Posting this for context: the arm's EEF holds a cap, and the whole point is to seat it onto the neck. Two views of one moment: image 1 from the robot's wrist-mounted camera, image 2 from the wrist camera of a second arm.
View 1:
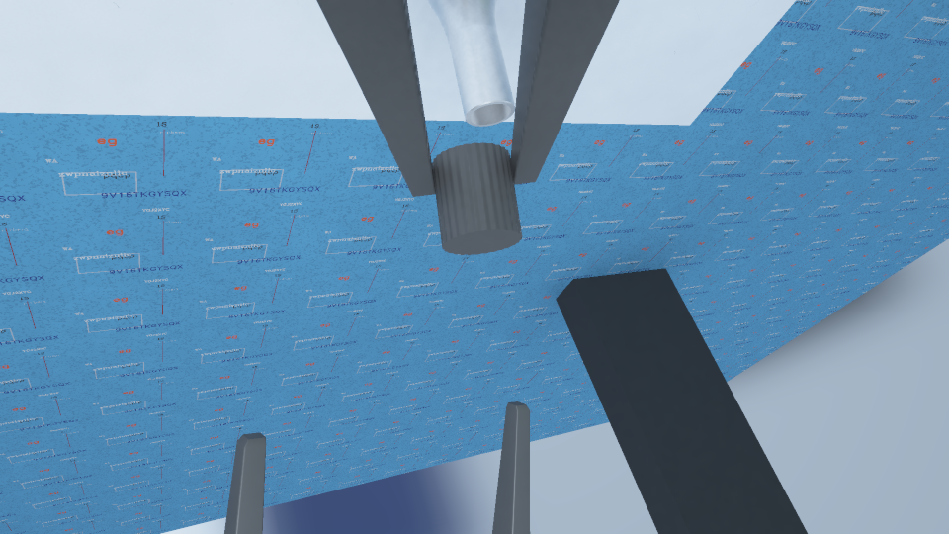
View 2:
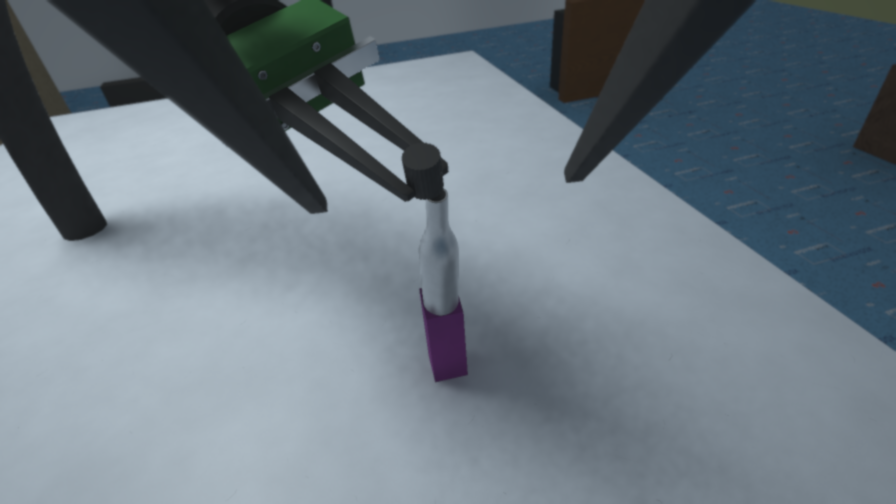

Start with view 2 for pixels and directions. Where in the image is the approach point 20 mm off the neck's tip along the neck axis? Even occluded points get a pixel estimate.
(435, 163)

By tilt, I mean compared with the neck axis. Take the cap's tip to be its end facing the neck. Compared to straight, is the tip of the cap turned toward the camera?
No

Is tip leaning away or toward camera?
away

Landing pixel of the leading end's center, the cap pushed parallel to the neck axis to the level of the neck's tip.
(426, 201)

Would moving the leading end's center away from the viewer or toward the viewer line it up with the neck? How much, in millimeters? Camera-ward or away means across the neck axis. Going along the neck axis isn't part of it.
4.1 mm away

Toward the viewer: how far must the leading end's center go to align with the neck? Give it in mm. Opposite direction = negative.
-4.1

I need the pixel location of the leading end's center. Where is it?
(425, 186)

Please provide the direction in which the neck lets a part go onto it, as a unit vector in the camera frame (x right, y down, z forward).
[0.01, 0.61, 0.79]

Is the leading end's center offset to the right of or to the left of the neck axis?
left

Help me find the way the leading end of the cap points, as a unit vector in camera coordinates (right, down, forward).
[0.07, 0.58, 0.81]

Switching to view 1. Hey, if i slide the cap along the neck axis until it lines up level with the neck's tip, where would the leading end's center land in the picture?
(462, 119)

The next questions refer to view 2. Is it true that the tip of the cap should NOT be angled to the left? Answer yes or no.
no

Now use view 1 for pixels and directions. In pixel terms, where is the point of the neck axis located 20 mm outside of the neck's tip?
(509, 197)

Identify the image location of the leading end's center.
(470, 160)

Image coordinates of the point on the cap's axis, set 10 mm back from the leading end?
(476, 202)

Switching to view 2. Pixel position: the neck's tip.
(436, 194)

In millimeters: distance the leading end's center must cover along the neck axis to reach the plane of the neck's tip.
9.9 mm

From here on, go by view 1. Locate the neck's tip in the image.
(490, 114)
